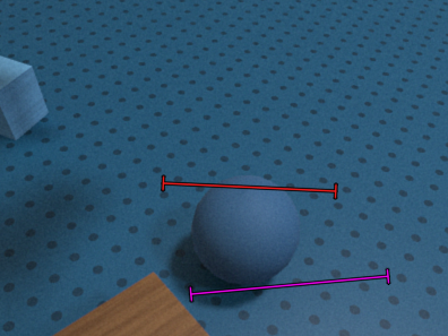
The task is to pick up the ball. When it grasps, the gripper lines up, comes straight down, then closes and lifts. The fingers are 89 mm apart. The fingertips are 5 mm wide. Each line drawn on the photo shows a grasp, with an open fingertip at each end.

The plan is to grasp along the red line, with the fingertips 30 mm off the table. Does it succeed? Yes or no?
No
